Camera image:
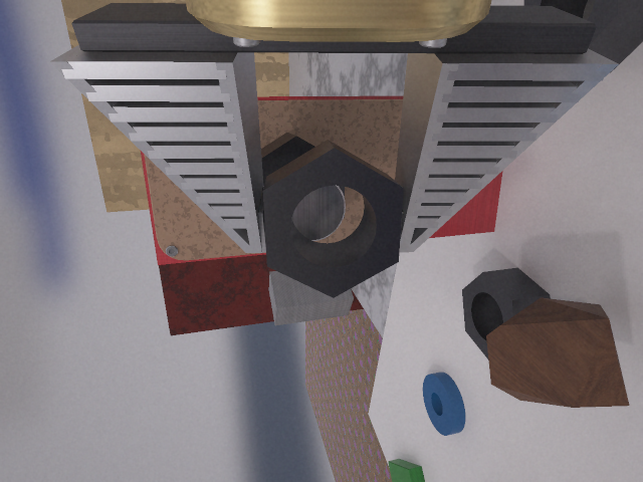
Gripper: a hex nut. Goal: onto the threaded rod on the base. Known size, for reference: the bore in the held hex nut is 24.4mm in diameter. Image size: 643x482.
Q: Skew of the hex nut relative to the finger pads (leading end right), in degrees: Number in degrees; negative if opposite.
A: -3
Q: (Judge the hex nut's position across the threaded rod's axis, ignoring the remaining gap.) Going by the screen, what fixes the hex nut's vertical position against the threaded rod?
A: Bring it lower
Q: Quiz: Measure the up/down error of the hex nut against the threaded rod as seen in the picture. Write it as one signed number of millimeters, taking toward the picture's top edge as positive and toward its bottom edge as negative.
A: +1.0 mm
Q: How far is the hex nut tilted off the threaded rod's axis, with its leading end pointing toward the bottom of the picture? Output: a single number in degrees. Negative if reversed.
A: -1
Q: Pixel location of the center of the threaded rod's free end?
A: [313, 209]
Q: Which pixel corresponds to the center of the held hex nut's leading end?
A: [327, 208]
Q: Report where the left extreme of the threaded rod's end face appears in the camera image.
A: [281, 211]
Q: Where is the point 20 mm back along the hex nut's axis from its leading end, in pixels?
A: [333, 227]
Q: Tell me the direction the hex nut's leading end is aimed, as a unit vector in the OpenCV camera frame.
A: [-0.07, -0.34, 0.94]
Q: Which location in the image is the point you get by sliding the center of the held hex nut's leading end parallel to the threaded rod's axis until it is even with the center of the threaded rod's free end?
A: [324, 205]
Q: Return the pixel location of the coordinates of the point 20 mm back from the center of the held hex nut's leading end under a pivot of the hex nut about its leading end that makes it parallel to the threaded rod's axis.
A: [346, 225]
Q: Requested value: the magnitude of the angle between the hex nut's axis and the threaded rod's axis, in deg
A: 11°
